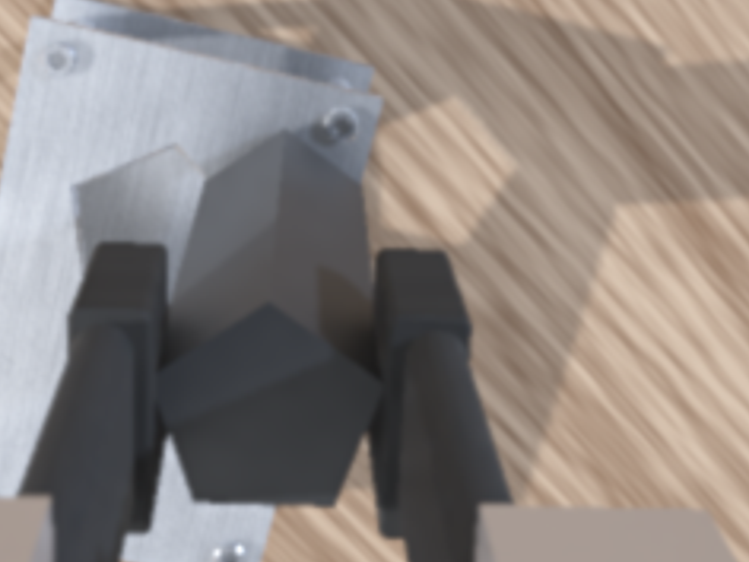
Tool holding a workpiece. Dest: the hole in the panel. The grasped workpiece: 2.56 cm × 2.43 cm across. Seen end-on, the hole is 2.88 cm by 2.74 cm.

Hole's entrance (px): (155, 234)
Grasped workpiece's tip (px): (282, 208)
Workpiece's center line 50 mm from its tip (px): (273, 328)
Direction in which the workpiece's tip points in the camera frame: [0.01, -0.28, 0.96]
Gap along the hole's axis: 1.7 mm
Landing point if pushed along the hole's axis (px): (282, 205)
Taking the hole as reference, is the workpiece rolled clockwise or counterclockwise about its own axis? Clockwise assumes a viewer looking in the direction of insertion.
Counterclockwise
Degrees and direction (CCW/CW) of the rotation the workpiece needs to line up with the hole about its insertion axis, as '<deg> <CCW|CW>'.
12 CW
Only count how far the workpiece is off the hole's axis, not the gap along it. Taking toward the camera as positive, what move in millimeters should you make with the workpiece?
-8.4 mm
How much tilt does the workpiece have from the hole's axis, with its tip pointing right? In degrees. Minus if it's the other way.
+1
